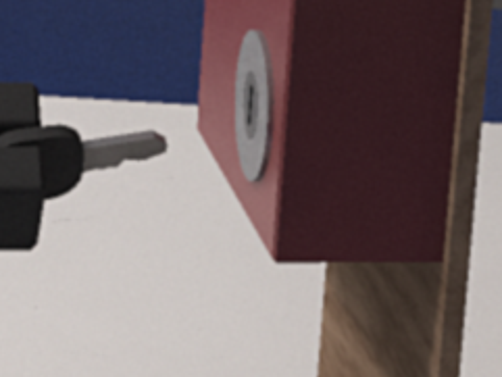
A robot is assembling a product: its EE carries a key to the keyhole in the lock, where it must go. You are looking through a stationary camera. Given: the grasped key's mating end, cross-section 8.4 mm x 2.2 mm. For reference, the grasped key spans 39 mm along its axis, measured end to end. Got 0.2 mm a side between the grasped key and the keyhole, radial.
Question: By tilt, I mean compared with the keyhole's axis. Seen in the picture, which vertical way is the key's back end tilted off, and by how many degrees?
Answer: Down, 9°
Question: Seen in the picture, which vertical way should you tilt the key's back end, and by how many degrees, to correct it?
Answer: Up, 9°
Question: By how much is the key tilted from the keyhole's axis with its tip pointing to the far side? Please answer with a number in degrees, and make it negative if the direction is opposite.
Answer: 3
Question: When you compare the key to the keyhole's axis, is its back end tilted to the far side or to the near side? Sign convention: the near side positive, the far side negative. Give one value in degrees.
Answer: 3
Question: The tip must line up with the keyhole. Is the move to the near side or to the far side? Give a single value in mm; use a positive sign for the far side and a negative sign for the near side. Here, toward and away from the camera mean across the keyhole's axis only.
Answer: -6.1
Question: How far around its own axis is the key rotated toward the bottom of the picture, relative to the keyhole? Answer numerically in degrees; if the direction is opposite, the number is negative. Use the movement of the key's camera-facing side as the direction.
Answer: 32
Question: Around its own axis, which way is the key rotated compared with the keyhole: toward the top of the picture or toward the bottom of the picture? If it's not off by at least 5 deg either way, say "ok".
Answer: Down
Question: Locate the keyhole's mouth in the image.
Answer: (250, 105)
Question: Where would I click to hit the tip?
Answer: (165, 144)
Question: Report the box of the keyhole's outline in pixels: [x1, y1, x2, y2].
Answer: [248, 83, 253, 126]
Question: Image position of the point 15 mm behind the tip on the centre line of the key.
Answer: (96, 155)
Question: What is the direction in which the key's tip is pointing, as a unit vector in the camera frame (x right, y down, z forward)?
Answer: [0.96, -0.11, 0.26]
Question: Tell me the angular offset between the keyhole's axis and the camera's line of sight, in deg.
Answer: 77
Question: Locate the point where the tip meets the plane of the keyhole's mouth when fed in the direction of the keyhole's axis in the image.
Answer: (244, 144)
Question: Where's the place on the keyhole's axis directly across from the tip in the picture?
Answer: (171, 104)
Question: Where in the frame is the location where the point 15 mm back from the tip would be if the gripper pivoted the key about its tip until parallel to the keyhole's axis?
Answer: (95, 144)
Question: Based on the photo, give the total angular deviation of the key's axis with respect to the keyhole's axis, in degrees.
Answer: 9
